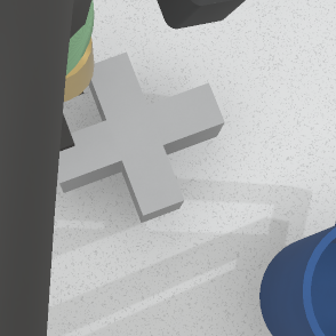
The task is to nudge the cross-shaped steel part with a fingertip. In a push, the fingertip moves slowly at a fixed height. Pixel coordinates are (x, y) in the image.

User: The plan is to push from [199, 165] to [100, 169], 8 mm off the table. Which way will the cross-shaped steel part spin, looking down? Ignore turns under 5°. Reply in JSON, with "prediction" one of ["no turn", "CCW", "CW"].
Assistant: {"prediction": "CW"}
